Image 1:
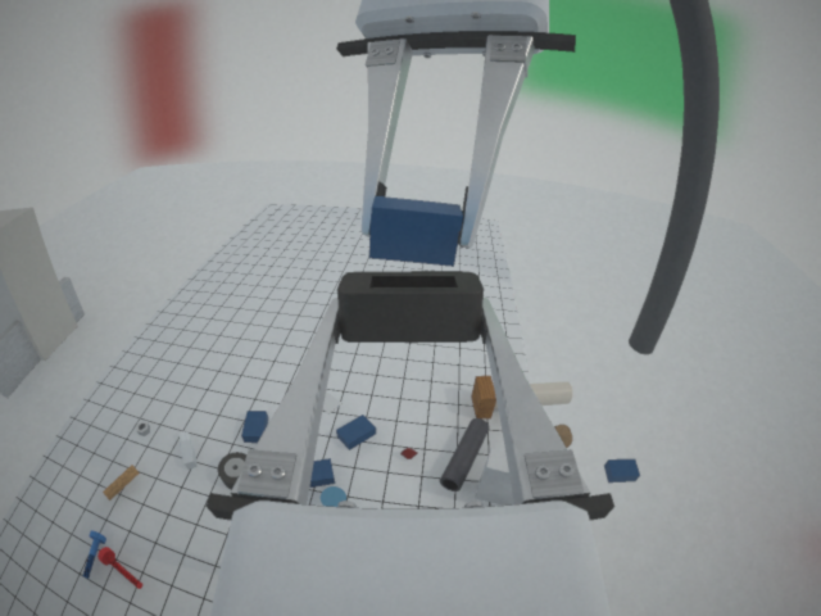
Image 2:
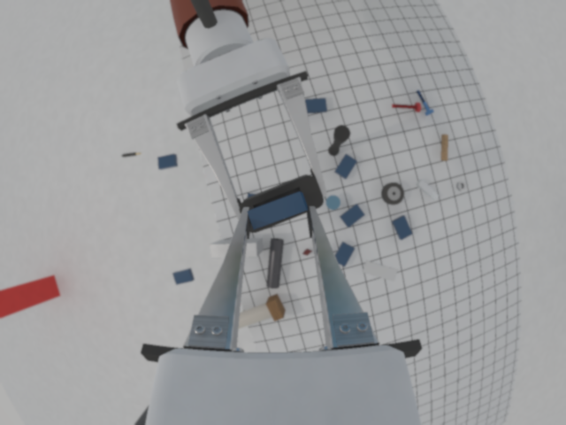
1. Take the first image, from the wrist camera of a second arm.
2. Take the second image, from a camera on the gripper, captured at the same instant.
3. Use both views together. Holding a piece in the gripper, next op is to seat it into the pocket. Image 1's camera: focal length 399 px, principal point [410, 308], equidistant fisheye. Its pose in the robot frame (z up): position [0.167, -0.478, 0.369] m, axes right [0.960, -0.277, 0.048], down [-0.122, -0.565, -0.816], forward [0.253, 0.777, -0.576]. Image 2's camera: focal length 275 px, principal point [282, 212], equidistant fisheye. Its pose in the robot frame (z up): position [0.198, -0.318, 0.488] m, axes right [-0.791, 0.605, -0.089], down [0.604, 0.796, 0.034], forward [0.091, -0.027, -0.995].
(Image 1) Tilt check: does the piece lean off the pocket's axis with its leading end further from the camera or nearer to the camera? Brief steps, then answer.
If it were straight, the piece would be seen about 72° from end-on
It's seen about 61° from end-on
Its back end leans 72 - 61 = 11° nearer to the camera, so its leading end points further from the camera
Answer: further

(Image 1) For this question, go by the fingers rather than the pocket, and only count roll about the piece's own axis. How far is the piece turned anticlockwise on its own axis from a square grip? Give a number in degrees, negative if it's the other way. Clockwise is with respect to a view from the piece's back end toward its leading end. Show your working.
Across its leading end, its midline runs from [370, 251] to [453, 259]
Square in the fingers, that would run from [374, 245] to [451, 266]
So it's rolled about 19° anticlockwise
Answer: 19

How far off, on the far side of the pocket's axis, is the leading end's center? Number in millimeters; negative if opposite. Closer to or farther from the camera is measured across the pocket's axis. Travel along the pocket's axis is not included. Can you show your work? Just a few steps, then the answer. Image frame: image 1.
Leading end at [411, 255], pocket at [413, 281]
Gap along the axis ≈ 11.5 mm
Pushed straight in, it lands at [411, 279]
Its miss has a component of 2.3 px further from the camera
Scale that way ≈ 0.8 px/mm
Offset = 2.3 / 0.8 = 2.9 mm
Answer: 2.9

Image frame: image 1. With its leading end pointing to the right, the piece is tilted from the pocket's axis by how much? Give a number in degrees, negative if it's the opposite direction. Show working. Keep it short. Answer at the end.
Leading end at [411, 255]
20 mm back along its center line: [416, 215]
If it were straight, that would be at [411, 212]
The difference has a component of 4.6 px to the right
At about 2.32 px/mm, that's 4.6 / 2.32 = 2.0 mm
Its back end leans asin(2.0 / 20) = 6° that way, so its leading end points to the left
Answer: -6

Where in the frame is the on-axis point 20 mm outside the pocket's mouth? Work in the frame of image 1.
[413, 239]

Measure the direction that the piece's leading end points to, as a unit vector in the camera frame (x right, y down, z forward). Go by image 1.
[-0.10, 0.80, 0.60]

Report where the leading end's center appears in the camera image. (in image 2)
[281, 210]

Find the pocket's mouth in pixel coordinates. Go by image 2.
[279, 204]

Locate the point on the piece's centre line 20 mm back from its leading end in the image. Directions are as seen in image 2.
[277, 210]

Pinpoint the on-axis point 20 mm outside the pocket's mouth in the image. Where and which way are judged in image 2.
[279, 208]

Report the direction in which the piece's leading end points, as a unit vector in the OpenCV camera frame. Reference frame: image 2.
[0.14, -0.03, 0.99]

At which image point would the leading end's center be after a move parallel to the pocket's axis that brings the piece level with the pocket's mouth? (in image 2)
[281, 207]

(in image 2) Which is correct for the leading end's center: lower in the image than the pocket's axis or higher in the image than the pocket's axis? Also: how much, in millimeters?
lower, 2.4 mm

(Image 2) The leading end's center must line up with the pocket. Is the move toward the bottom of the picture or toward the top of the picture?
up

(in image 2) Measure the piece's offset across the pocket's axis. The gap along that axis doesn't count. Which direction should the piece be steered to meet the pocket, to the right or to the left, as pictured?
It should be steered to the left.

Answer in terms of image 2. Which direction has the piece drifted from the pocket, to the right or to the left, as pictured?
It has drifted to the right.
